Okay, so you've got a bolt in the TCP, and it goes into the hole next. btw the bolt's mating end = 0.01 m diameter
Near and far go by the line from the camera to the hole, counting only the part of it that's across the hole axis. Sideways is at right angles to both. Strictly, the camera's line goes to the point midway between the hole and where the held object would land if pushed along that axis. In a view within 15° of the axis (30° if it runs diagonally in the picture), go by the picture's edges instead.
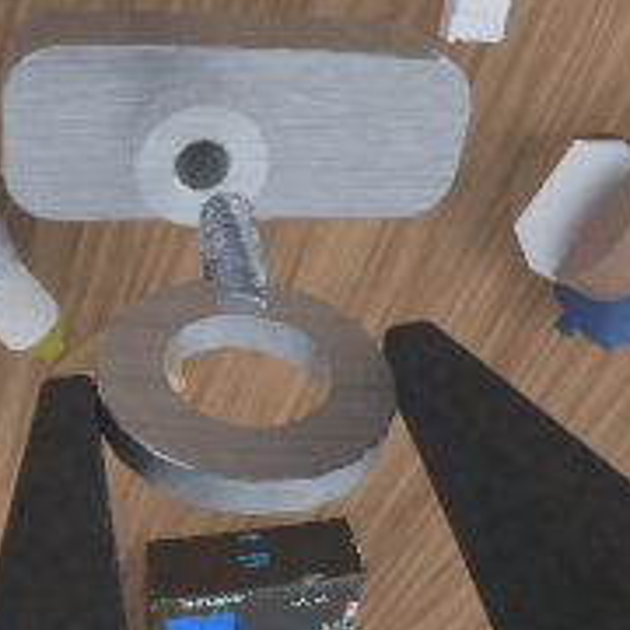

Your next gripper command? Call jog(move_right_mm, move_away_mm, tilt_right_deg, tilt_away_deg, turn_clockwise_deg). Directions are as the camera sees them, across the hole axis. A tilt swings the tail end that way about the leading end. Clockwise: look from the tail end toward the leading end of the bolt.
jog(-0.6, 1.4, 8, 1, 0)
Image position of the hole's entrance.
x=203, y=167
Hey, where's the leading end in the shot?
x=226, y=214
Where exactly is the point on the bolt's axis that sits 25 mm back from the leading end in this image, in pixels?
x=236, y=301
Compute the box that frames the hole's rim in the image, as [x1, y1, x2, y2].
[175, 142, 230, 192]
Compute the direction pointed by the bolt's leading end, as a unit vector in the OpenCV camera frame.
[0.02, -0.55, 0.83]
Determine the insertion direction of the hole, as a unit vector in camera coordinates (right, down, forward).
[-0.12, -0.53, 0.84]
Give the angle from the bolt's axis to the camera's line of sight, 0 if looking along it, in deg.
31.7
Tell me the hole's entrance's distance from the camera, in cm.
17.6 cm
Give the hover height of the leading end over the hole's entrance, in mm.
21.2
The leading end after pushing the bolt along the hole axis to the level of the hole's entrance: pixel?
x=204, y=161
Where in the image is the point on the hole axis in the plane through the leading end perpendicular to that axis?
x=225, y=222
